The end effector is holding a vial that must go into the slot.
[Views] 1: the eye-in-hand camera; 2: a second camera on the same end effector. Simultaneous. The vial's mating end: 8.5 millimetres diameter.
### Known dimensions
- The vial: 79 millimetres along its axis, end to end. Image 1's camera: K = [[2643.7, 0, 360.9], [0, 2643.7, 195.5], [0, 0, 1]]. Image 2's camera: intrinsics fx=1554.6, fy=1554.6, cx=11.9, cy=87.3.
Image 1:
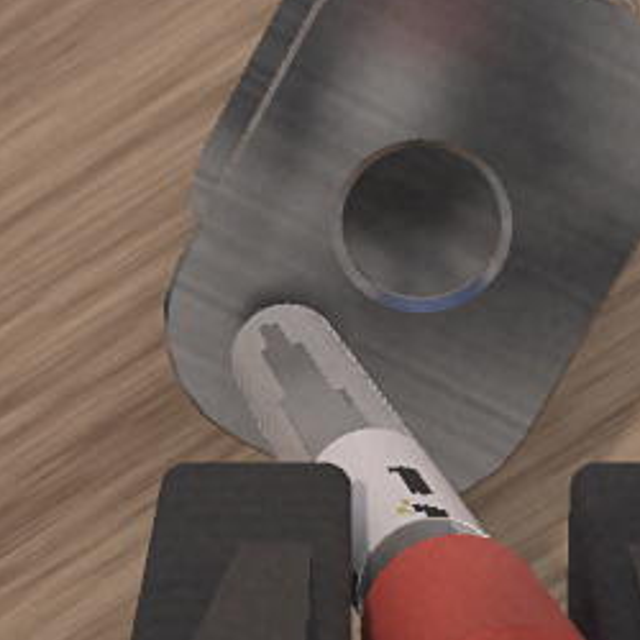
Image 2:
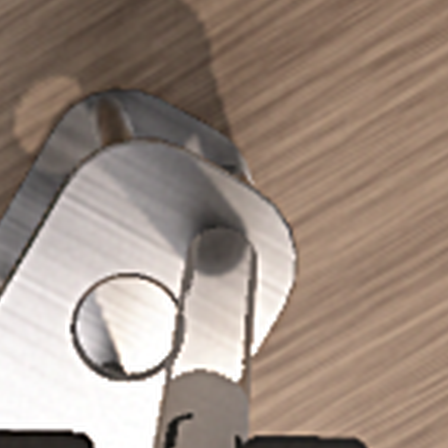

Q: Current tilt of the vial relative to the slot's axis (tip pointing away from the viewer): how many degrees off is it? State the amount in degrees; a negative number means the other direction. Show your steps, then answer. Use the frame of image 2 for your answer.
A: Tip at [222, 258]
30 mm back along its center line: [208, 368]
If it were straight, that would be at [262, 342]
The difference has a component of 10.6 px away from the viewer
At about 9.57 px/mm, that's 10.6 / 9.57 = 1.1 mm
Its tail end leans asin(1.1 / 30) = 2° that way, so its tip points toward the viewer
Answer: -2

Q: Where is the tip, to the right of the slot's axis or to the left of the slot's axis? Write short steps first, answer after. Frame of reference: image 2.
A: Tip at [222, 258], slot at [128, 328]
Gap along the axis ≈ 2.2 mm
Pushed straight in, it lands at [219, 253]
Its miss has a component of 111.0 px to the right
Scale that way ≈ 8.34 px/mm
Offset = 111.0 / 8.34 = 13.3 mm
Answer: right

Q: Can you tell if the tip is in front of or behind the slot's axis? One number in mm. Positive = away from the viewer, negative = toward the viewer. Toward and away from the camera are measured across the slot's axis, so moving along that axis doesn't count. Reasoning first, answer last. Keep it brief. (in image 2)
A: Image 2: tip at [222, 258], slot at [128, 328]
Image 1: tip at [284, 355], slot at [421, 226]
Let g be the gap along the axis, d the offset away from image 2's camera, and s the offset to the right in image 2
s ≈ 13.3 mm
In image 2 it looks -5.6 mm out along the axis: 0.33 g + 0.94 d - 0.1 s = -5.6
In image 1 it looks 9.0 mm out along the axis: 0.28 g - 0.92 d + 0.26 s = 9.0
Solving: g = 2.3 mm, d = -5.3 mm
Answer: -5.3

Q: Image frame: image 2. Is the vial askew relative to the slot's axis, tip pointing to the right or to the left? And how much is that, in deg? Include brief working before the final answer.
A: Tip at [222, 258]
30 mm back along its center line: [208, 368]
If it were straight, that would be at [262, 342]
The difference has a component of 58.7 px to the left
At about 10.07 px/mm, that's 58.7 / 10.07 = 5.8 mm
Its tail end leans asin(5.8 / 30) = 11° that way, so its tip points to the right
Answer: 11 degrees right
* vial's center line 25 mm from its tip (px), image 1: [336, 437]
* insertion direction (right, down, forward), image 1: [0.00, -0.27, 0.96]
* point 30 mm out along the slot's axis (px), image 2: [149, 423]
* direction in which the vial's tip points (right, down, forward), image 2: [0.17, -0.26, 0.95]
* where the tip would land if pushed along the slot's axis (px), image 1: [284, 346]
